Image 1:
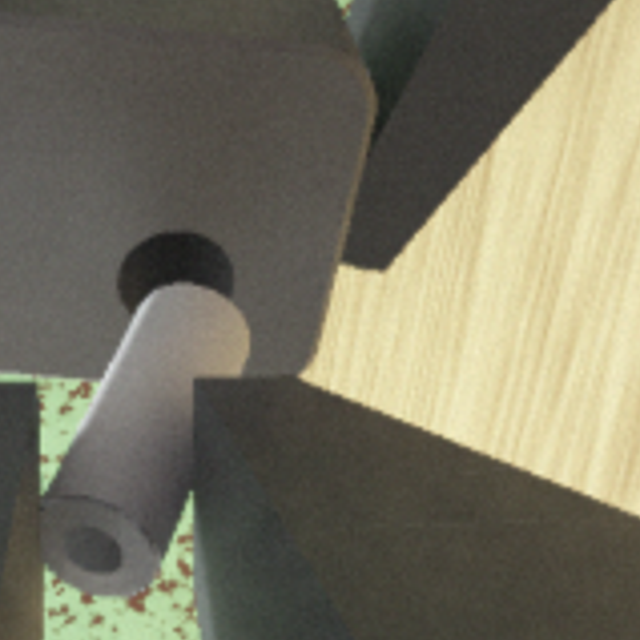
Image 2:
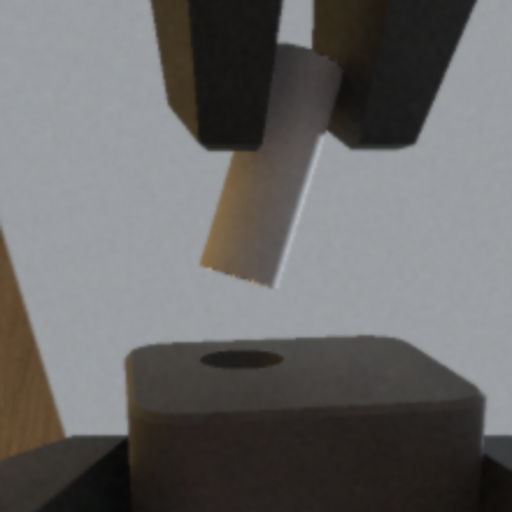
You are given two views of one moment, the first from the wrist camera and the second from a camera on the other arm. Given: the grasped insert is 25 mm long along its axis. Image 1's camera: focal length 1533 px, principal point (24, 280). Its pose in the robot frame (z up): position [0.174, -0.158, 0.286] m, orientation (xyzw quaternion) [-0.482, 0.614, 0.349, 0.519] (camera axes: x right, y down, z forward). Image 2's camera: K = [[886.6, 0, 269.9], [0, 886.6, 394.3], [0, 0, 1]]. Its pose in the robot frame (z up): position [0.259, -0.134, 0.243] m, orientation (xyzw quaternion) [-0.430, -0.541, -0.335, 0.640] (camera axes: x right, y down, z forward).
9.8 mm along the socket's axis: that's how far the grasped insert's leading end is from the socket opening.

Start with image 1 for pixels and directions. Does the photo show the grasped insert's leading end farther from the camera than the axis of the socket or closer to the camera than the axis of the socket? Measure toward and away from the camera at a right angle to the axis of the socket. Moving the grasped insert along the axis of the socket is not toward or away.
closer
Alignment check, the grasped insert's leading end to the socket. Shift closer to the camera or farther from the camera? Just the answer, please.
farther
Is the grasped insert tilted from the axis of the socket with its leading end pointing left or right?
right
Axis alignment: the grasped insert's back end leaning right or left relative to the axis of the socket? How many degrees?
20° left
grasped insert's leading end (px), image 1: (193, 332)
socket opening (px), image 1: (175, 281)
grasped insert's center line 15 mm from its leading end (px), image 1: (136, 455)
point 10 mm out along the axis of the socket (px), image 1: (184, 348)
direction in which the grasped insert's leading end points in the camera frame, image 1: [0.35, -0.55, 0.76]
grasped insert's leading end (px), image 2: (238, 277)
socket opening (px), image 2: (241, 359)
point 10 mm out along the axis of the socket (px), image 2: (240, 273)
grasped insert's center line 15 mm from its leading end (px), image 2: (278, 146)
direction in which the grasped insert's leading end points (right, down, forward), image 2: [-0.30, 0.95, 0.09]
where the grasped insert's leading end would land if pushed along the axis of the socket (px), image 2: (239, 362)
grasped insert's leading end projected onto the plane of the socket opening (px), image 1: (184, 267)
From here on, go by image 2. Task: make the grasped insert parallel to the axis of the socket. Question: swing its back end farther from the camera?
no
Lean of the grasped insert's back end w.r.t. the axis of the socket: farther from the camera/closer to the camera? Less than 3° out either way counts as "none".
farther
